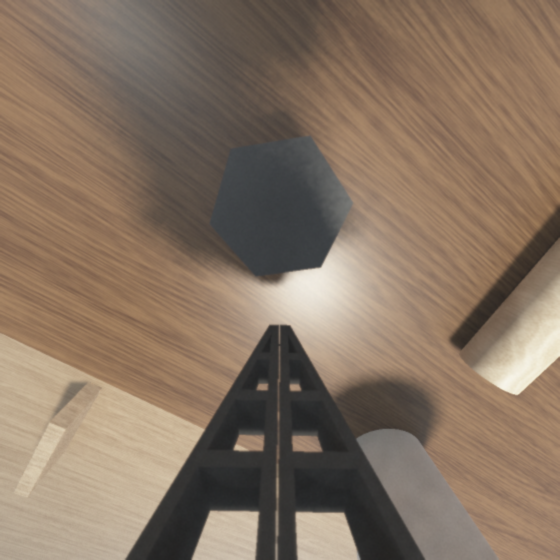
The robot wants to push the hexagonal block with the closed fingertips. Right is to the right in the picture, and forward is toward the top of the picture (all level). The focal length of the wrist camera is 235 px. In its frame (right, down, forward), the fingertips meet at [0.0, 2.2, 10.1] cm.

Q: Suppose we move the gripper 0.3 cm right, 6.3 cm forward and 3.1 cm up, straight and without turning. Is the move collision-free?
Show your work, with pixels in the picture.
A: Path of the gripper's tip: [279, 331] to [291, 163]
Height above the table: 3.1 cm to 6.2 cm
Nothing is in the way.
Answer: Yes

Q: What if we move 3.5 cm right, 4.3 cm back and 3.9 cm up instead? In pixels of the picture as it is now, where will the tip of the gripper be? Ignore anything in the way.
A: [379, 502]

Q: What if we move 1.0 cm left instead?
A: [256, 331]
